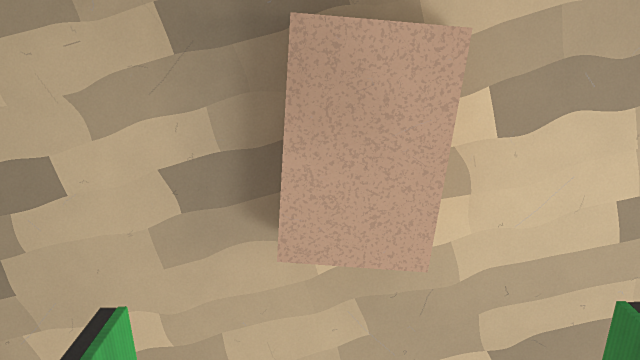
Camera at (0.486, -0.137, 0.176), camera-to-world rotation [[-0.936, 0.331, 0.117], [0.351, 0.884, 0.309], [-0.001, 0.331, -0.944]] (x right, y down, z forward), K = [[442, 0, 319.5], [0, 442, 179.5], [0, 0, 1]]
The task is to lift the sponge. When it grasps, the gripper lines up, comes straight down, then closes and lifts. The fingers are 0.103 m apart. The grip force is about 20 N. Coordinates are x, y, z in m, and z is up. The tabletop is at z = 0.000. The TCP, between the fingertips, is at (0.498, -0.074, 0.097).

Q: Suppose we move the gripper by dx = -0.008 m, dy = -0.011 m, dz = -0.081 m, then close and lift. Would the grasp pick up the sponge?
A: Yes

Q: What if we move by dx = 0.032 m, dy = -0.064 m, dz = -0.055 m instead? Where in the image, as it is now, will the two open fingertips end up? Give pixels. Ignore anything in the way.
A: (8, 81) and (352, 76)

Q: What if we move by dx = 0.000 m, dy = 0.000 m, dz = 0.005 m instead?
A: (124, 351) and (621, 346)

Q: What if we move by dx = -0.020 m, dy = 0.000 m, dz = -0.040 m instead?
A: (246, 227) and (591, 223)

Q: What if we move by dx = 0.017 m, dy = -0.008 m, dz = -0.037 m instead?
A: (120, 248) and (468, 244)

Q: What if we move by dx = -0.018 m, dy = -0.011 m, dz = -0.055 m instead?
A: (234, 181) and (553, 177)
